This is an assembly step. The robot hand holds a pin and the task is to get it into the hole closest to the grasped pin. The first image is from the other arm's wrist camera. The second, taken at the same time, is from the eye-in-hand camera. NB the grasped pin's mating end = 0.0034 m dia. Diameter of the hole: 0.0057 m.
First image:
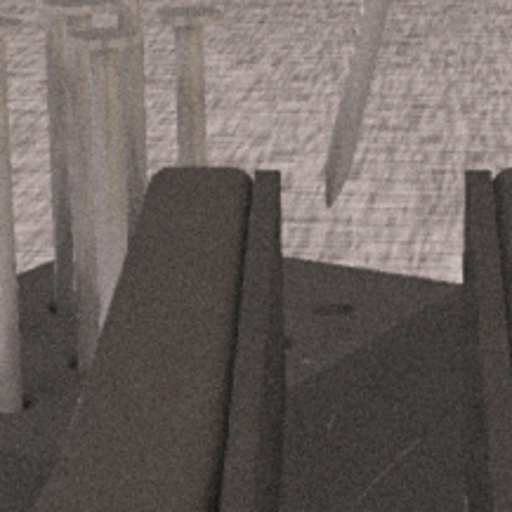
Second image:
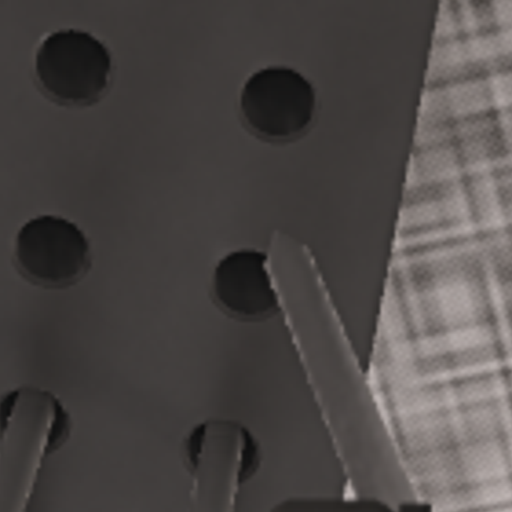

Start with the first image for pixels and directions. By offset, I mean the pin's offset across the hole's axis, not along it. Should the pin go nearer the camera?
No
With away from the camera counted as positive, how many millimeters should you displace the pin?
4 mm
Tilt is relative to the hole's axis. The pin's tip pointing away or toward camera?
away
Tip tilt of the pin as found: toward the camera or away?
As found, the tip is tilted 5° away from the camera.
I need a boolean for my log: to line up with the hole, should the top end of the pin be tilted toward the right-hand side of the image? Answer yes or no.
no
